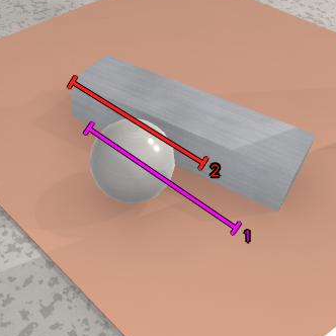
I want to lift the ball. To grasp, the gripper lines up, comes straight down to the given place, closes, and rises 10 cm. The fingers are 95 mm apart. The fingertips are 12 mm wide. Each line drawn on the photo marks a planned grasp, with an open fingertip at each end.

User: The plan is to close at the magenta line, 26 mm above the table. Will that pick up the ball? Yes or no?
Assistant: Yes
